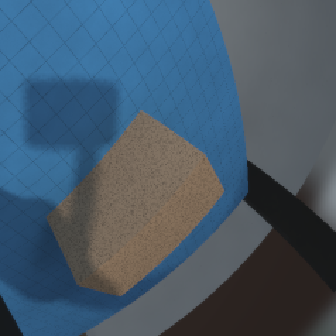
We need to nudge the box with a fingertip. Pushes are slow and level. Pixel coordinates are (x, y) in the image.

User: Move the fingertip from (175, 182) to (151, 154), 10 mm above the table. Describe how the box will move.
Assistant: It slides, and turns counterclockwise by about 35° (seen from above).
